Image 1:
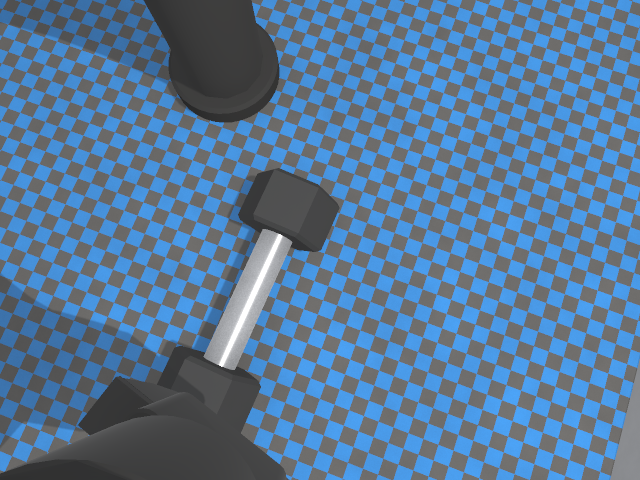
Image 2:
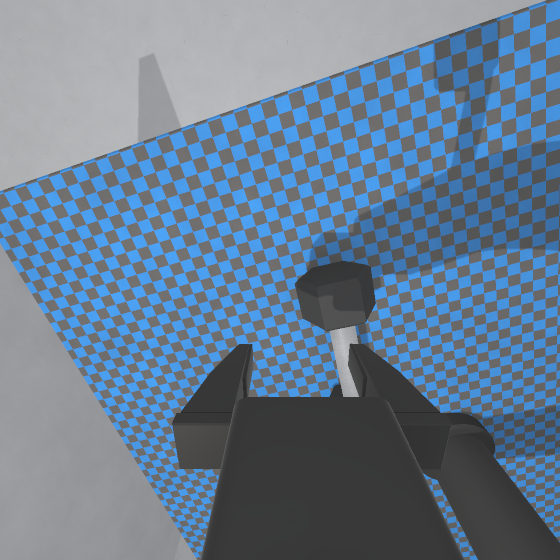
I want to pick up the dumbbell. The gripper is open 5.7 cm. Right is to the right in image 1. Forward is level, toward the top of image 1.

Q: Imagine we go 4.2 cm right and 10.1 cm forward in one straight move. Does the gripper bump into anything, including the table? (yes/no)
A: no
